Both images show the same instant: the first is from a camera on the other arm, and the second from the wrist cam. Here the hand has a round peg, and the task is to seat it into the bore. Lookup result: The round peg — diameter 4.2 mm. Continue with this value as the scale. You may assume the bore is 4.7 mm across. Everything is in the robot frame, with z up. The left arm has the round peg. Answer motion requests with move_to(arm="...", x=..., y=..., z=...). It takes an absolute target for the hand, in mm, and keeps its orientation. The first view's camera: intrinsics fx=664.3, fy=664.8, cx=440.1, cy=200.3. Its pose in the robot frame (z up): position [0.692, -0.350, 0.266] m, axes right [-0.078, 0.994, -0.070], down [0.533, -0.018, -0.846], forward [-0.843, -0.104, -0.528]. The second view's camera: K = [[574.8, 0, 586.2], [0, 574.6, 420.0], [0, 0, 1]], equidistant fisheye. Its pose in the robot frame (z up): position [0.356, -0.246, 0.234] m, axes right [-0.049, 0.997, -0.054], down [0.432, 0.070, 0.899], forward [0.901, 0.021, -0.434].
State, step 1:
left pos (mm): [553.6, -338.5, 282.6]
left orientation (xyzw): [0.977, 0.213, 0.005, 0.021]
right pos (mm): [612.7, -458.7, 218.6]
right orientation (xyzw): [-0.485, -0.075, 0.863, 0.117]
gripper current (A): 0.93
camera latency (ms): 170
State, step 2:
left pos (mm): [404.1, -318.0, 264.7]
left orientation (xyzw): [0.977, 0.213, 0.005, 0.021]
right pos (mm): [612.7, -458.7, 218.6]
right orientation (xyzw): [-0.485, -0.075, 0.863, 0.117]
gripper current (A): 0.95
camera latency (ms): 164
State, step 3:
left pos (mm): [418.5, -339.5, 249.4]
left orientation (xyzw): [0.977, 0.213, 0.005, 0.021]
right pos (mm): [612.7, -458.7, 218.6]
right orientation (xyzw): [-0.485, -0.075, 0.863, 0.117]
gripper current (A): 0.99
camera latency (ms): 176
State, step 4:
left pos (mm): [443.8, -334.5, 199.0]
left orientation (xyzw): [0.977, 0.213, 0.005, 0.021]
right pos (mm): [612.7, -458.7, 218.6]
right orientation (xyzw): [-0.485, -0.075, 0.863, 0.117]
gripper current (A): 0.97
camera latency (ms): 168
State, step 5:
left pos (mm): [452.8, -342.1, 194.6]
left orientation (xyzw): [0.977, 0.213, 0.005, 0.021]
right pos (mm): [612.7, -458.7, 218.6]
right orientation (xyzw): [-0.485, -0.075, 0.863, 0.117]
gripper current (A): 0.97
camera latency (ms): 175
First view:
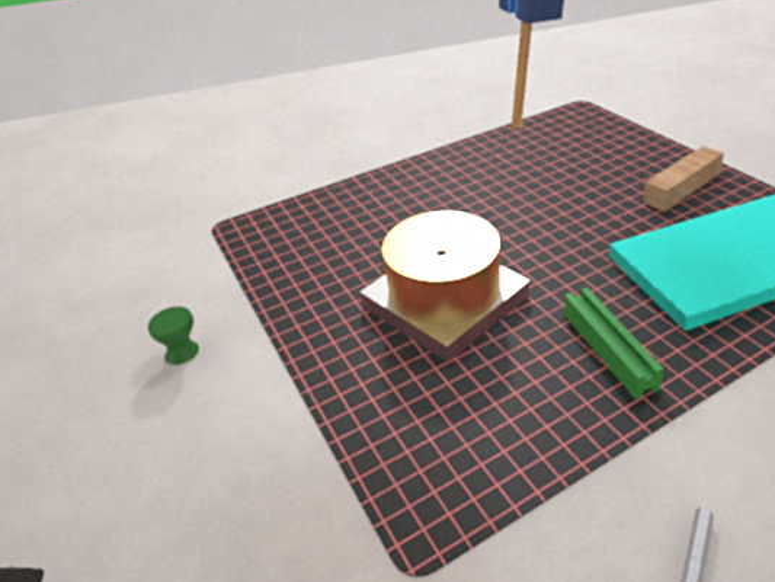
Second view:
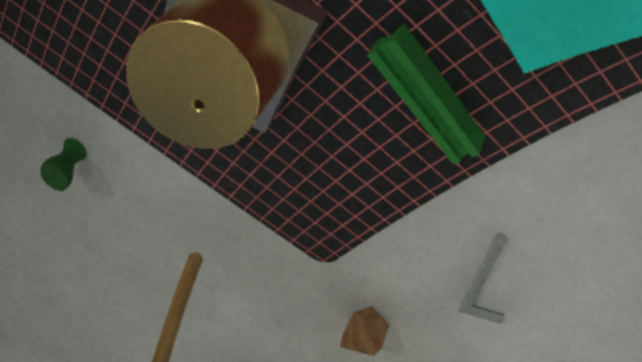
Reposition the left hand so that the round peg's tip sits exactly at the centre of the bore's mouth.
move_to(arm="left", x=446.8, y=-377.1, z=128.8)

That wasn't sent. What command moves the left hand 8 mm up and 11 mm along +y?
move_to(arm="left", x=452.8, y=-331.1, z=202.6)
